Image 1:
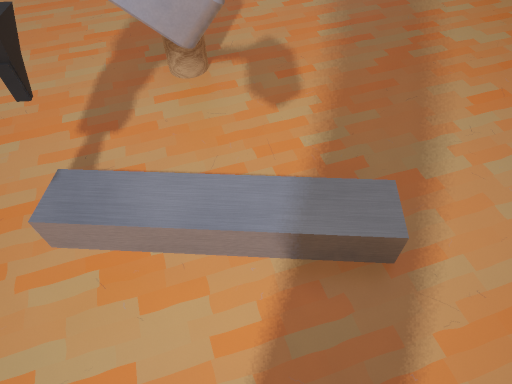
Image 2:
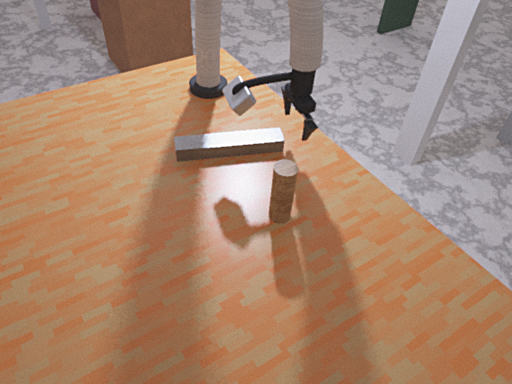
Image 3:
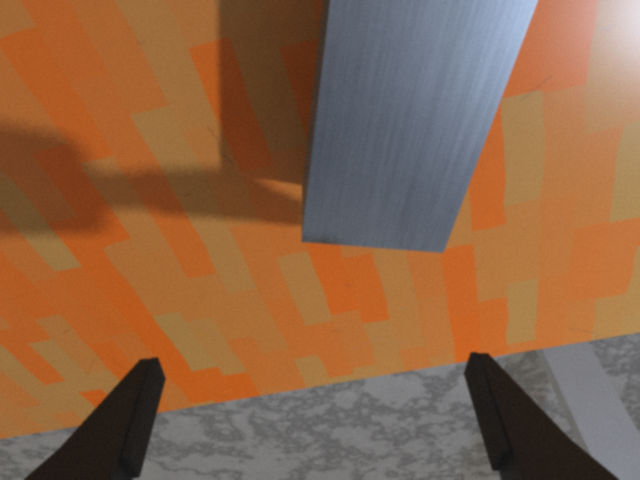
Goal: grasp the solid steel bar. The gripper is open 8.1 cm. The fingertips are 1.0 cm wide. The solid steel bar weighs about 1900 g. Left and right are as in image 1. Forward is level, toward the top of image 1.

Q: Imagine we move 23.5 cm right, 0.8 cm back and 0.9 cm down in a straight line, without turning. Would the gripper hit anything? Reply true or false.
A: false
